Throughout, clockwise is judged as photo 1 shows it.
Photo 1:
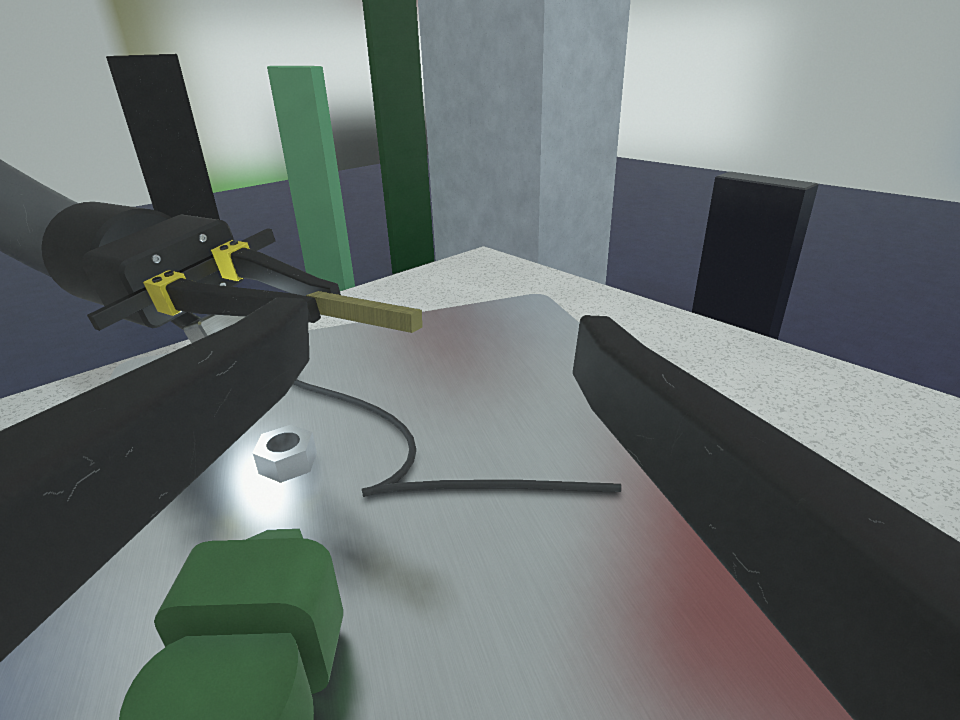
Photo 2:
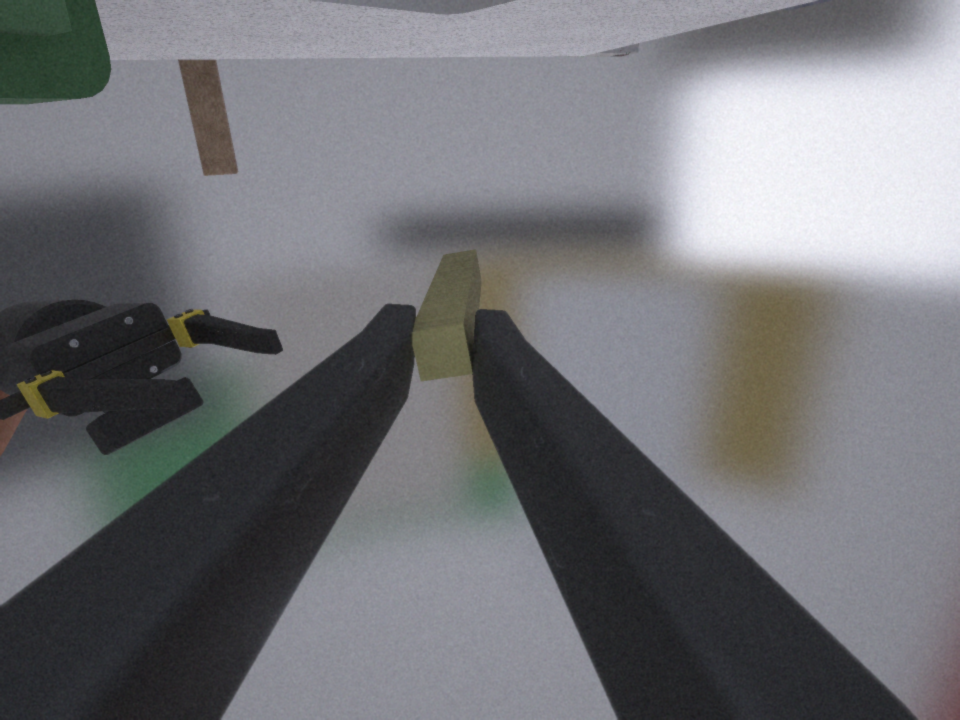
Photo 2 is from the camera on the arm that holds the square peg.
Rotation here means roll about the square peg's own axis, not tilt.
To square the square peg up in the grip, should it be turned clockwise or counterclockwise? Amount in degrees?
14° counterclockwise
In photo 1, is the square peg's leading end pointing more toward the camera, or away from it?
Toward
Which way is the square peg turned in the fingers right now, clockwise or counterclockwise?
Clockwise
